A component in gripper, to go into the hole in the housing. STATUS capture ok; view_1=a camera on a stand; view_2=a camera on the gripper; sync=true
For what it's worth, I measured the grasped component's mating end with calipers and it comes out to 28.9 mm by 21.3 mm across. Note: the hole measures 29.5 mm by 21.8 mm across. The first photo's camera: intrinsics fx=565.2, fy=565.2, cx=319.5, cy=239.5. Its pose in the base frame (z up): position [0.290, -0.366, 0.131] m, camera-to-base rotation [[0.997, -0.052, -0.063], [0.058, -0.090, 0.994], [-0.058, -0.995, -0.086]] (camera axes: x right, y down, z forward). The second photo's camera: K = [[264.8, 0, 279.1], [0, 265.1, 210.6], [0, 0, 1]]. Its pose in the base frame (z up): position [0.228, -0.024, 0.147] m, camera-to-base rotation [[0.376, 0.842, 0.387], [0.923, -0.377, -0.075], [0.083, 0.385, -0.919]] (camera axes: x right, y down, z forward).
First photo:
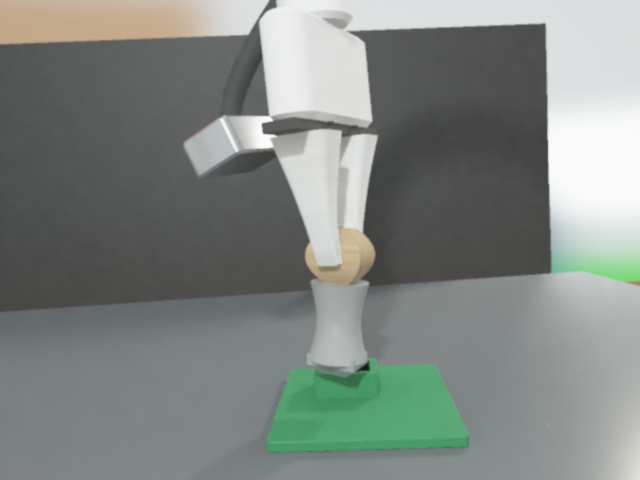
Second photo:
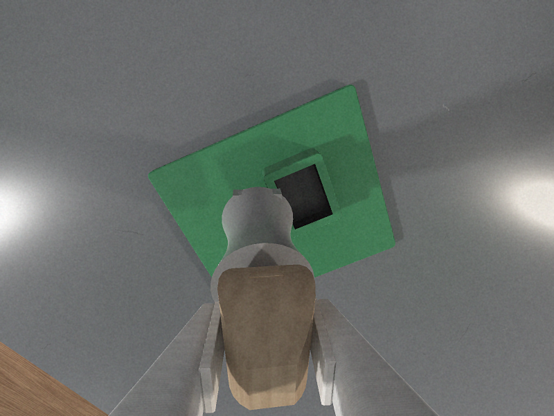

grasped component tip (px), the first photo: [337, 372]
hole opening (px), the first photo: [345, 366]
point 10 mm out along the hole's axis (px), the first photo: [345, 350]
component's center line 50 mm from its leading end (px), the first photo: [339, 287]
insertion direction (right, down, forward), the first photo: [0.06, 0.99, 0.09]
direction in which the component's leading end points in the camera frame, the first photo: [-0.02, 1.00, 0.09]
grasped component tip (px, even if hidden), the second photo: [257, 211]
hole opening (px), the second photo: [304, 198]
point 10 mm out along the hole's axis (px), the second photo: [308, 205]
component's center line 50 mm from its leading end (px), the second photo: [263, 280]
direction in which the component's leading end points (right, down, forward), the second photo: [-0.11, -0.45, 0.88]
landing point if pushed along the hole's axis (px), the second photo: [257, 208]
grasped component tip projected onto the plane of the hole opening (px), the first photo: [337, 379]

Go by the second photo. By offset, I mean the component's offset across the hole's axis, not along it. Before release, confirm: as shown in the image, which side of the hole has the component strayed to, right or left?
Left

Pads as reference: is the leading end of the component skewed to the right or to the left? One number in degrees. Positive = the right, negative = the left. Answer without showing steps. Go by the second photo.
-3

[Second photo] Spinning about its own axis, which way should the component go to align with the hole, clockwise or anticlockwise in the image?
It should go anticlockwise.

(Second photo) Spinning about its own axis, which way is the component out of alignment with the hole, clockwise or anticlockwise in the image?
It's out clockwise.

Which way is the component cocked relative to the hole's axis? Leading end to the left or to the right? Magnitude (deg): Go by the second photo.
left, 1°

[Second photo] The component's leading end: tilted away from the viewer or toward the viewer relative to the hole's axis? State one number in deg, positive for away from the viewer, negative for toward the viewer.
-5

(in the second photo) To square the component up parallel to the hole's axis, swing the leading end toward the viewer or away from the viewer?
away
